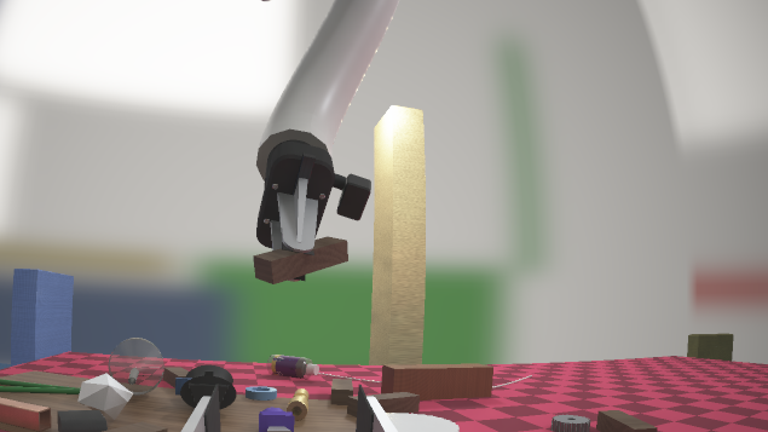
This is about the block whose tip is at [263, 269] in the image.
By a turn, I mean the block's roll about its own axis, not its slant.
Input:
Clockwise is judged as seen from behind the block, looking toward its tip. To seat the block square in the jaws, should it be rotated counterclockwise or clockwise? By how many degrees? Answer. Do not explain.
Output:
29° counterclockwise

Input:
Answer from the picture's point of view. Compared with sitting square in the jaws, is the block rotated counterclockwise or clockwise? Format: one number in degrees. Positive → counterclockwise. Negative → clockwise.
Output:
29
